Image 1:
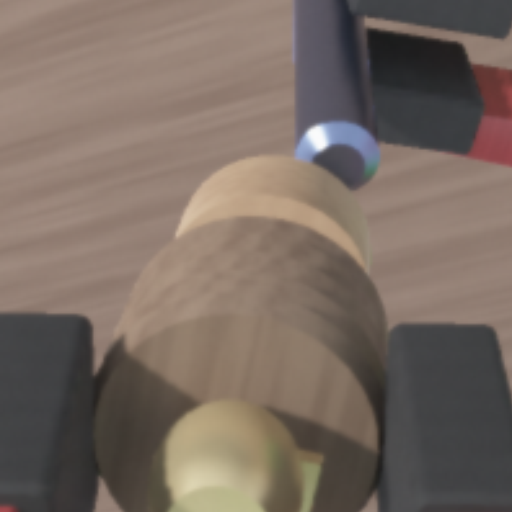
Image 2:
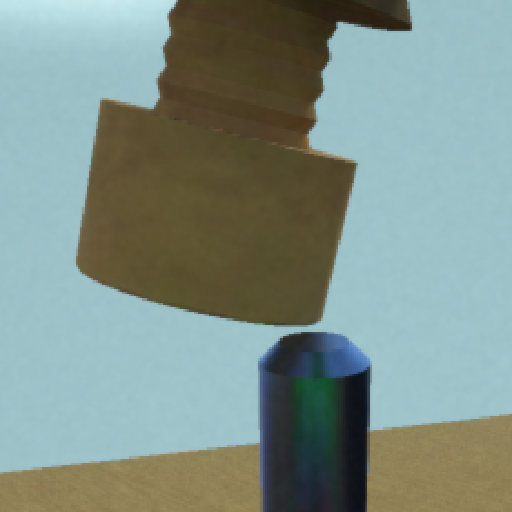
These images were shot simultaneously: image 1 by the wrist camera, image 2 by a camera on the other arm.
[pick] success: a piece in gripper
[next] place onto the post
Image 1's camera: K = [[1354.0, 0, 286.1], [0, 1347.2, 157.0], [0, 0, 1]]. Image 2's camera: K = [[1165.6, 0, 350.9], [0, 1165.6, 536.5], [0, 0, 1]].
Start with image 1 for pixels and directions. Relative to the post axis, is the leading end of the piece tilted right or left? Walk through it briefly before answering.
Leading end at [274, 244]
30 mm back along its center line: [248, 378]
If it were straight, that would be at [272, 449]
The difference has a component of 21.3 px left
At about 11.97 px/mm, that's 21.3 / 11.97 = 1.8 mm
Its rear end leans asin(1.8 / 30) = 3° that way, so its leading end points right
Answer: Right
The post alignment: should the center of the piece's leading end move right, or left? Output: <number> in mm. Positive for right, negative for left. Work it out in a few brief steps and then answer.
Leading end at [274, 244], post at [338, 166]
Gap along the axis ≈ 2.5 mm
Pushed straight on, it lands at [275, 231]
Its miss has a component of 64.7 px left
Scale that way ≈ 9.67 px/mm
Offset = 64.7 / 9.67 = 6.7 mm
Answer: 6.7
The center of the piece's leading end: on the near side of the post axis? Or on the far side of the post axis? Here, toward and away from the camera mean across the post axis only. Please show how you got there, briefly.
Image 1: leading end at [274, 244], post at [338, 166]
Image 2: leading end at [200, 292], post at [314, 341]
Let g be the gap along the axis, d the offset away from image 1's camera, and s the offset to the right in image 1
s ≈ -6.7 mm
In image 1 it looks 7.7 mm out along the axis: 0.53 g + 0.85 d + 0.04 s = 7.7
In image 2 it looks 3.8 mm out along the axis: 0.96 g - 0.06 d - 0.28 s = 3.8
Solving: g = 2.5 mm, d = 7.8 mm
Answer: Far side
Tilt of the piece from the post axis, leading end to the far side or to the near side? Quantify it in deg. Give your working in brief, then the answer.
If it were straight, the piece would be seen about 35° from end-on
It's seen about 22° from end-on
Its rear end leans 35 - 22 = 13° to the near side, so its leading end points to the far side
Answer: Far side, 13 degrees
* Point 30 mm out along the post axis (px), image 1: [350, 357]
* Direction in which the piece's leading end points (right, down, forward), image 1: [0.06, -0.31, 0.95]
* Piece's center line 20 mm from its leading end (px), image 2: [252, 27]
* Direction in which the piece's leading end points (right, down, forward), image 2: [-0.23, 0.92, 0.32]
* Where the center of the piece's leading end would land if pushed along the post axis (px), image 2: [201, 323]
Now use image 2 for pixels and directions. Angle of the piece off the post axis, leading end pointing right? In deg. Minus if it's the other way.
-13
